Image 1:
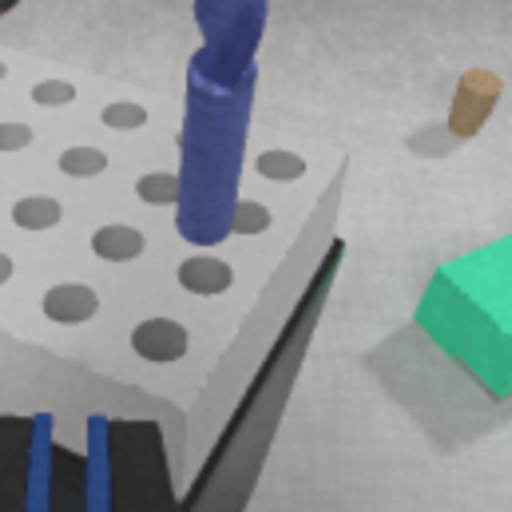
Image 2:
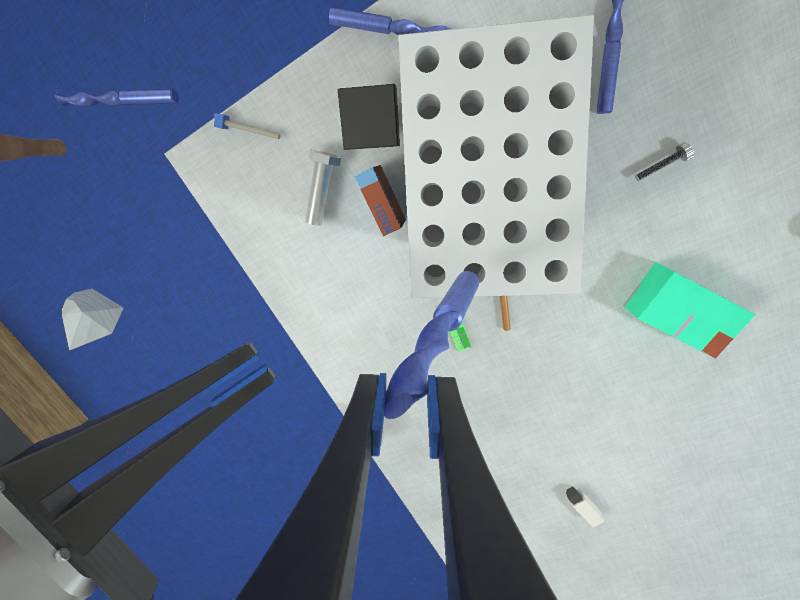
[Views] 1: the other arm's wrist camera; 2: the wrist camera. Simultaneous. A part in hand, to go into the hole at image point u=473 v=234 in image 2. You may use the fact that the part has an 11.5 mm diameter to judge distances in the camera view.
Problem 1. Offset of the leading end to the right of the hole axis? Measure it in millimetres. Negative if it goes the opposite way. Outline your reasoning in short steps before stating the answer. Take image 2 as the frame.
Leading end at (468,281), hole at (473,234)
Gap along the axis ≈ 18.2 mm
Pushed straight in, it lands at (466,275)
Its miss has a component of 5.8 px left
Scale that way ≈ 1.89 px/mm
Offset = 5.8 / 1.89 = 3.1 mm
Answer: -3.1
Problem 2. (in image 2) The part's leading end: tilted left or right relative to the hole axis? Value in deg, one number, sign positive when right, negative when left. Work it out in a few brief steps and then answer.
Leading end at (468,281)
50 mm back along its center line: (446,320)
If it were straight, that would be at (475,306)
The difference has a component of 28.3 px left
At about 2.62 px/mm, that's 28.3 / 2.62 = 10.8 mm
Its tail end leans asin(10.8 / 50) = 12° that way, so its leading end points right
Answer: 12
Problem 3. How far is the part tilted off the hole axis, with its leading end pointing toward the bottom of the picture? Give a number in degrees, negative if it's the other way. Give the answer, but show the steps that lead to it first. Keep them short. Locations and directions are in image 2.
Leading end at (468,281)
50 mm back along its center line: (446,320)
If it were straight, that would be at (475,306)
The difference has a component of 16.2 px toward the bottom of the picture
At about 2.5 px/mm, that's 16.2 / 2.5 = 6.5 mm
Its tail end leans asin(6.5 / 50) = 7° that way, so its leading end points toward the top of the picture
Answer: -7
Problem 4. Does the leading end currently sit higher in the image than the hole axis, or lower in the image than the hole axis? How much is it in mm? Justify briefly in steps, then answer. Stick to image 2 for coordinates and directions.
Leading end at (468,281), hole at (473,234)
Gap along the axis ≈ 18.2 mm
Pushed straight in, it lands at (466,275)
Its miss has a component of 41.2 px toward the bottom of the picture
Scale that way ≈ 1.87 px/mm
Offset = 41.2 / 1.87 = 22.0 mm
Answer: lower, 22.0 mm
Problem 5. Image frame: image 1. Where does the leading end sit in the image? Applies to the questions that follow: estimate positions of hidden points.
(203,225)
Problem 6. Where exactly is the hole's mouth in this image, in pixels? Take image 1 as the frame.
(118,242)
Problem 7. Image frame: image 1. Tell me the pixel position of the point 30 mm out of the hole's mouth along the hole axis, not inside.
(118,136)
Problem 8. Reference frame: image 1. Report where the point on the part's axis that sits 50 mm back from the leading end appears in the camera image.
(223,58)
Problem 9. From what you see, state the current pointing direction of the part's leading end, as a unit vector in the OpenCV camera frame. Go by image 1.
[0.05, 0.55, 0.83]
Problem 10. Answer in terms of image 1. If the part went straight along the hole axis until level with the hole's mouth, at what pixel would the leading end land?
(198,288)
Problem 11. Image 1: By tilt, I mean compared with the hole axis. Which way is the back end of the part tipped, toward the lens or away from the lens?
Toward the lens
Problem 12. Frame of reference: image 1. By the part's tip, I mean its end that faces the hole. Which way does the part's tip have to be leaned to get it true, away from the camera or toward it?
Toward
